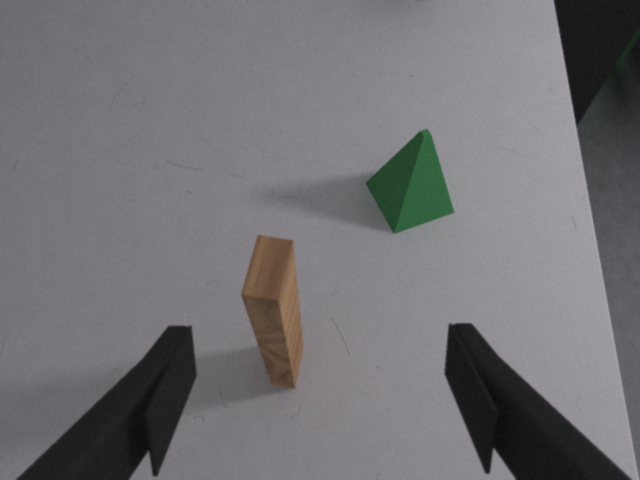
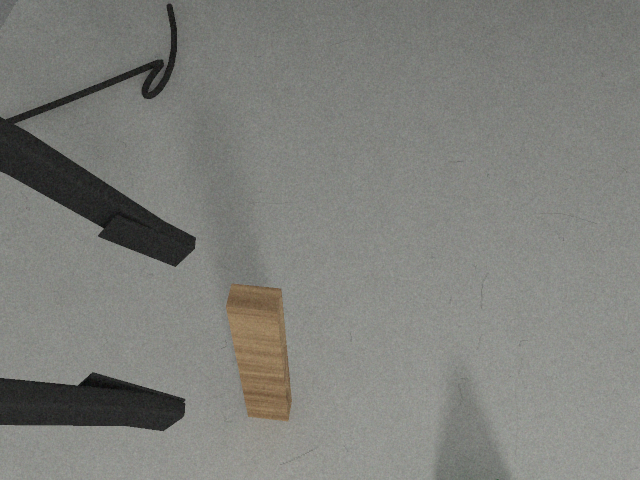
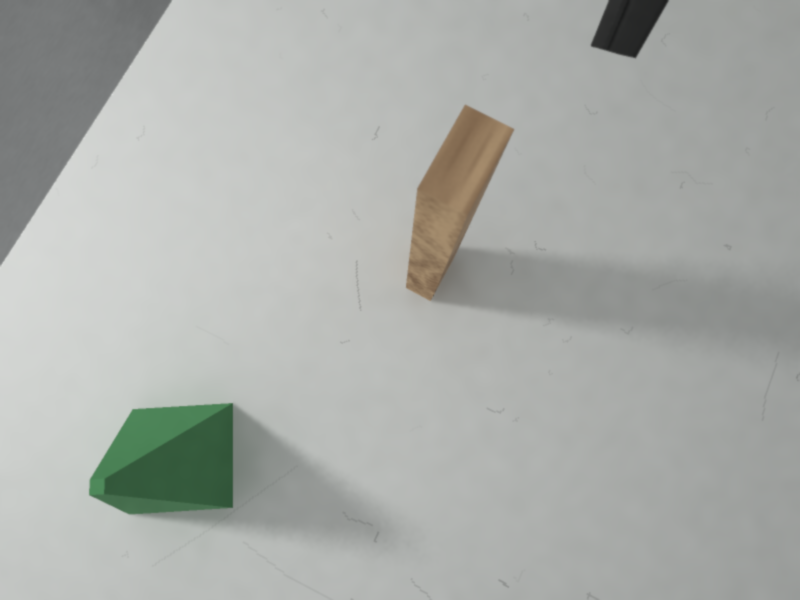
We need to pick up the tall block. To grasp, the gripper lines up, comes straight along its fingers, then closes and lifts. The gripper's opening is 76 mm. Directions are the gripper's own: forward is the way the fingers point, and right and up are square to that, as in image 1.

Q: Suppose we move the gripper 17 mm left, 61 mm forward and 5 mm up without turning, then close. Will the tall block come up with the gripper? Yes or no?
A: Yes

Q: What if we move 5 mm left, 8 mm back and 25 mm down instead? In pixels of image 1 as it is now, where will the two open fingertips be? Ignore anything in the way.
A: (178, 436) and (428, 434)

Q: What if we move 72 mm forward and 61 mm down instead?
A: (241, 380) and (400, 379)

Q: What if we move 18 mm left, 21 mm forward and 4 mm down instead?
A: (157, 326) and (377, 325)
